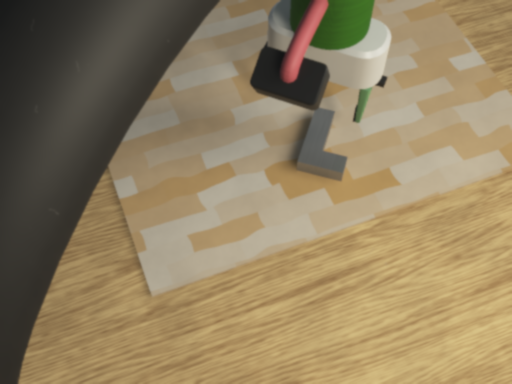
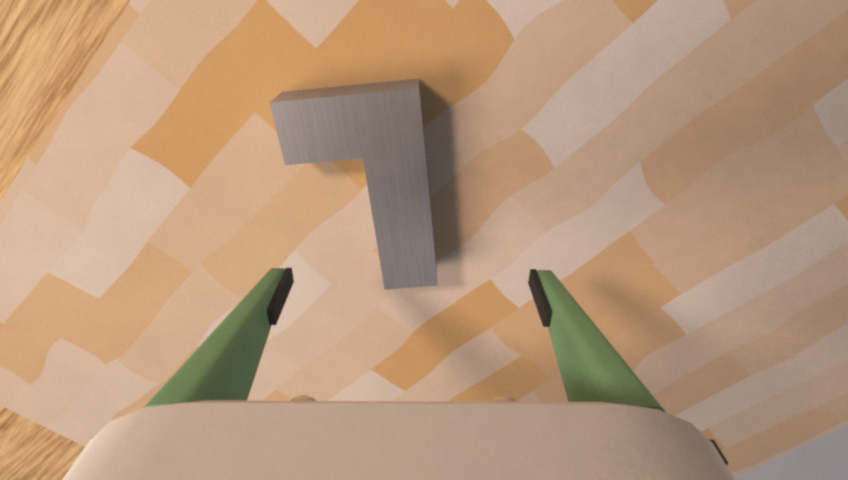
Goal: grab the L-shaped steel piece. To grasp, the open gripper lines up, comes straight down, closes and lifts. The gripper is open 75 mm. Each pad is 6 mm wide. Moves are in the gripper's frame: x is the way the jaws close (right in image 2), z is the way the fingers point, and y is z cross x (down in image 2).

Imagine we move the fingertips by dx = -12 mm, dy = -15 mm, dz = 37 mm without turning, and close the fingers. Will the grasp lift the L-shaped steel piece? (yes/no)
yes

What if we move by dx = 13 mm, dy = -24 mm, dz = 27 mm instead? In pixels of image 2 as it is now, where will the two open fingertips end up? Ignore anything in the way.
(342, 172) and (560, 173)
